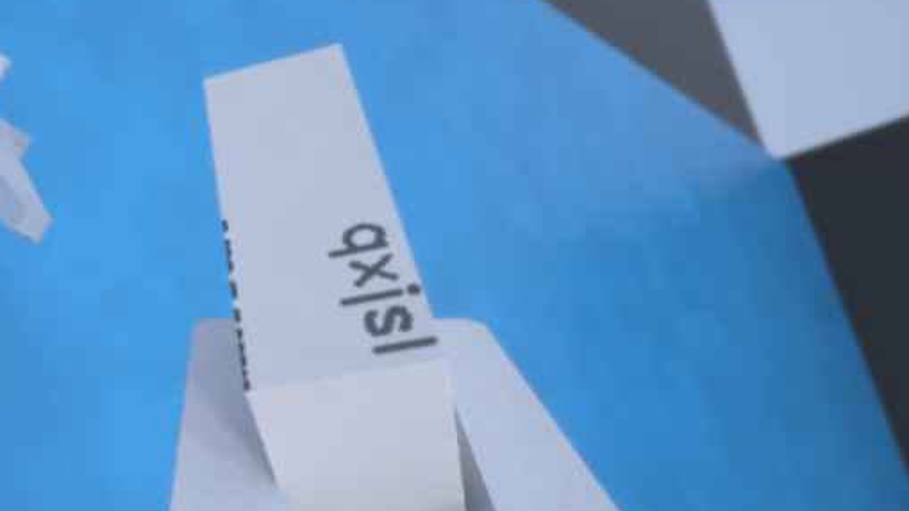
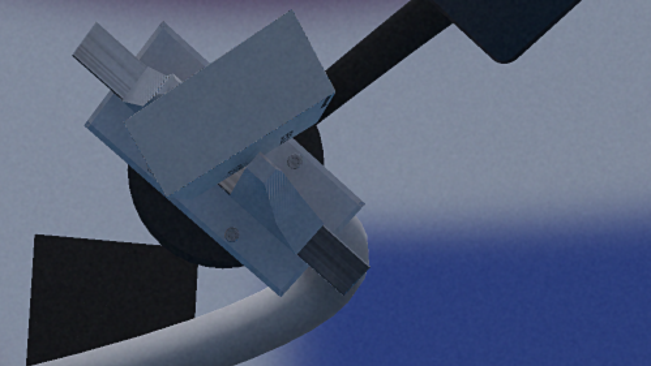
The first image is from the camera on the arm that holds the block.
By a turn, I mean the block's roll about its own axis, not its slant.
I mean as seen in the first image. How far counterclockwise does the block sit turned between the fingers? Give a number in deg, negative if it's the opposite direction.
19

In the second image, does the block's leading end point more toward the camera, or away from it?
toward
